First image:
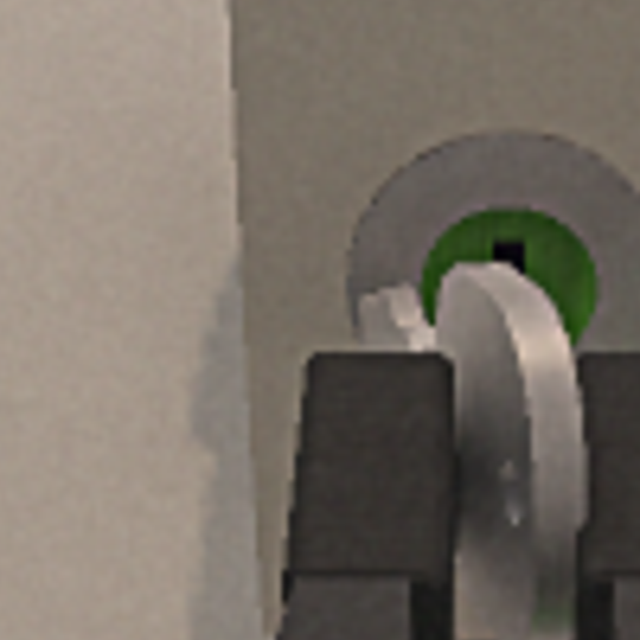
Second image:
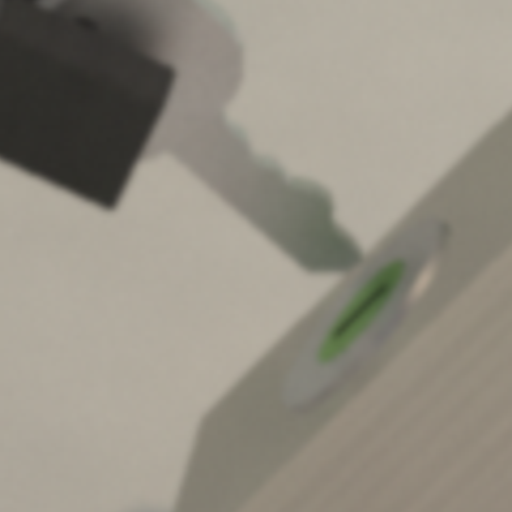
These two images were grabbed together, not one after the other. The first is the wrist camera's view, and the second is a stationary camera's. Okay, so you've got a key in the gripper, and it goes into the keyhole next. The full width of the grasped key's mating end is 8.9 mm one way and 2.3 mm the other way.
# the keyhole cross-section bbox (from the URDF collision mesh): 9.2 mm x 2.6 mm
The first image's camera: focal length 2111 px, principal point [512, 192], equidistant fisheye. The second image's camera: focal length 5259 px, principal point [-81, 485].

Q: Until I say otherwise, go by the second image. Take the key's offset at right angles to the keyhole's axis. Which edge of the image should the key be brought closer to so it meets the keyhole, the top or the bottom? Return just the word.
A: bottom
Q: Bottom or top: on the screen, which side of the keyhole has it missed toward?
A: top
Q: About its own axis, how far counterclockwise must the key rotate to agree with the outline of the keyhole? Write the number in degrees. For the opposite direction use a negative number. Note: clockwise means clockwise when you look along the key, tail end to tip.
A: 0.0
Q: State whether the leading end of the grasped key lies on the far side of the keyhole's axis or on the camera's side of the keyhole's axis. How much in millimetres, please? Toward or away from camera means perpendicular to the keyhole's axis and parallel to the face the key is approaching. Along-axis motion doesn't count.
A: 10.7 mm to the far side
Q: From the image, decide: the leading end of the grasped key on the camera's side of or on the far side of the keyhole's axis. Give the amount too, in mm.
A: 10.7 mm to the far side
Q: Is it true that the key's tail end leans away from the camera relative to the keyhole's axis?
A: no
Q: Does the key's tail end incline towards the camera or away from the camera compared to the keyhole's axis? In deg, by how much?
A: 18.7° towards
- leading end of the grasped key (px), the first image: [373, 310]
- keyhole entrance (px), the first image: [509, 289]
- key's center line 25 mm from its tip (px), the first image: [449, 394]
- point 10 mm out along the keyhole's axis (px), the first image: [509, 339]
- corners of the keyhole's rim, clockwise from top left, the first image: [493, 238], [525, 238], [524, 339], [493, 339]
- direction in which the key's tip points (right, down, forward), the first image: [-0.28, -0.19, 0.94]
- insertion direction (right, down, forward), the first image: [0.00, -0.35, 0.94]
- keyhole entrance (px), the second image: [361, 311]
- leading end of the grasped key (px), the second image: [354, 260]
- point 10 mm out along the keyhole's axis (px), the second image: [294, 256]
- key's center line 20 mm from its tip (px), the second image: [239, 161]
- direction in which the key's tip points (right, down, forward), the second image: [0.69, 0.54, 0.49]
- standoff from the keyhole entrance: 1.9 mm
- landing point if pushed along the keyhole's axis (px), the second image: [366, 271]
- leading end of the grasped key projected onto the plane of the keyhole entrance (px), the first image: [374, 301]
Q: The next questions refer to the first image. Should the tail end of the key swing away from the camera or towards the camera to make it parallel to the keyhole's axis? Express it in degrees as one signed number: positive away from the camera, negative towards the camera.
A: +10.8
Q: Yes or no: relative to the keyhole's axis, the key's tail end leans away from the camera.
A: no
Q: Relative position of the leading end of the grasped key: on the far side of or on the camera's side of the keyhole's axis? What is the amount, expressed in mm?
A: 2.0 mm to the far side
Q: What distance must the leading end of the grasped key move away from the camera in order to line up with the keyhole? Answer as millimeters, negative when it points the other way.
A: -2.0
